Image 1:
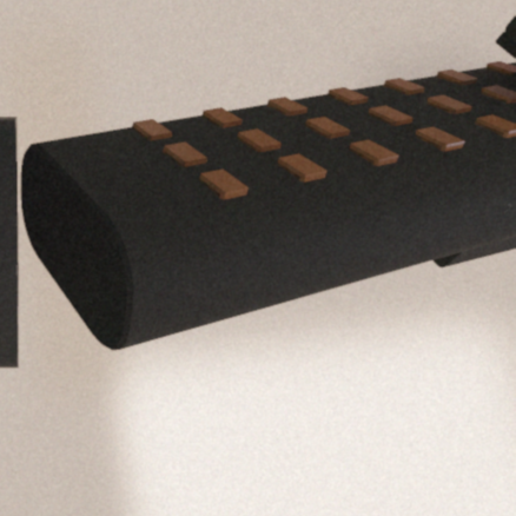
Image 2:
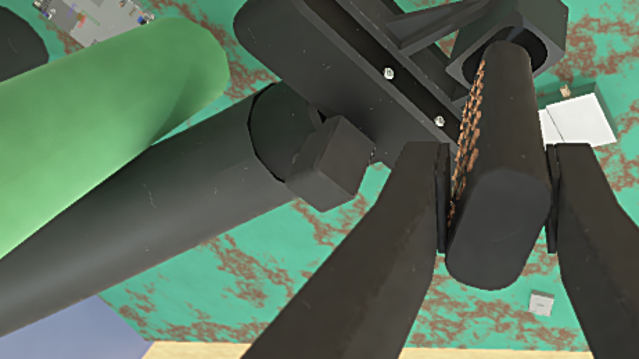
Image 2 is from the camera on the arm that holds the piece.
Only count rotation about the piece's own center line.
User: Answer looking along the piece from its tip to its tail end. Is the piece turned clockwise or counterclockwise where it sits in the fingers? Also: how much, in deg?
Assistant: 20 degrees counterclockwise
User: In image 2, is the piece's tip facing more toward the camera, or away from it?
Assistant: away
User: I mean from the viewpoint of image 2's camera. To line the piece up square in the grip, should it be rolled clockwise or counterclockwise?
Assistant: counterclockwise
